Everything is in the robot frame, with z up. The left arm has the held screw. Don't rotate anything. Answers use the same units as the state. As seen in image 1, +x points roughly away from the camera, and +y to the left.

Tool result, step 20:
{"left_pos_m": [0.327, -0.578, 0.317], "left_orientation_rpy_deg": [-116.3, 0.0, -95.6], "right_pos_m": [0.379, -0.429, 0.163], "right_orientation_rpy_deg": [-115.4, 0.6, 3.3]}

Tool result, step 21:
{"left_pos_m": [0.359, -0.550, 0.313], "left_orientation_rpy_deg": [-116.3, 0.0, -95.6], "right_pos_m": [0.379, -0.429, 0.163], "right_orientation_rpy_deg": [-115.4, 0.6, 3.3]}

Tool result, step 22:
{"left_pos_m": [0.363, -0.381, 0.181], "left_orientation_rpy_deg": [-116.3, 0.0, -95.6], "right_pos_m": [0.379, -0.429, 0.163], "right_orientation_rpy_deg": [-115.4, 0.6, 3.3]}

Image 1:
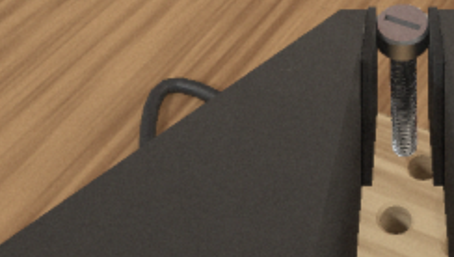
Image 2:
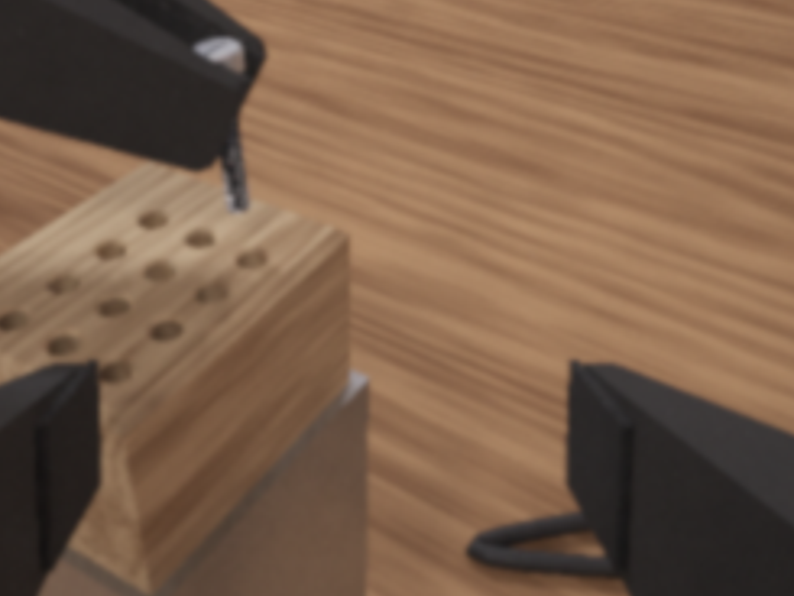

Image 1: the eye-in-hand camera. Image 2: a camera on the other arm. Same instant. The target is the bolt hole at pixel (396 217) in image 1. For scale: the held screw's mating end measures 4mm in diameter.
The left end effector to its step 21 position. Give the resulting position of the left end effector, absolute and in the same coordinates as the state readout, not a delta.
[0.359, -0.550, 0.313]
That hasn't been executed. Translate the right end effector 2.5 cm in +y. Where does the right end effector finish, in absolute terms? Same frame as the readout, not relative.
[0.379, -0.404, 0.163]
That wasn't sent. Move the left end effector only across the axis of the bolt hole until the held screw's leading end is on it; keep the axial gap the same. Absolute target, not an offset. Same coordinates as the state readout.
[0.356, -0.379, 0.181]
